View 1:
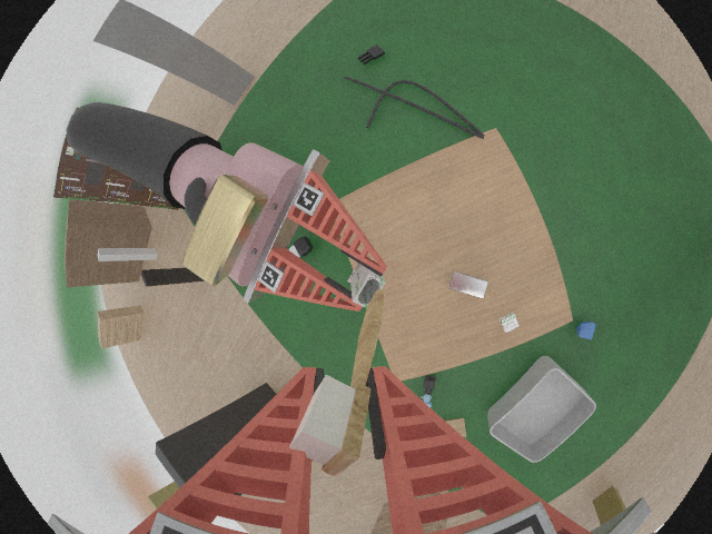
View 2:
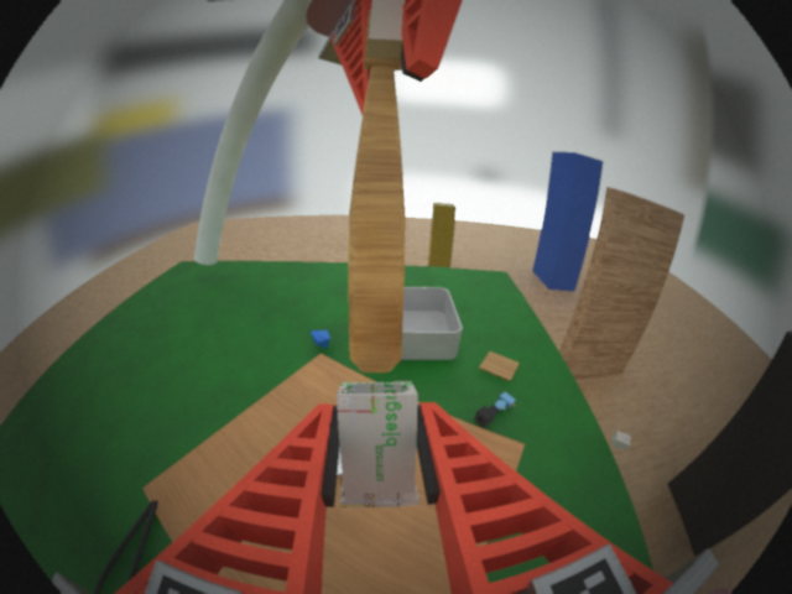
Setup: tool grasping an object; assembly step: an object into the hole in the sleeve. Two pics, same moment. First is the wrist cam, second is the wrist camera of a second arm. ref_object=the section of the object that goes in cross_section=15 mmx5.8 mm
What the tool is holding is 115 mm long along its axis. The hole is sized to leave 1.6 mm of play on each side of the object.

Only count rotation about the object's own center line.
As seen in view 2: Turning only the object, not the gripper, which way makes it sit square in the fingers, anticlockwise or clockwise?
Anticlockwise
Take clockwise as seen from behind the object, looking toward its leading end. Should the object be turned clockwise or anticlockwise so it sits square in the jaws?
Anticlockwise
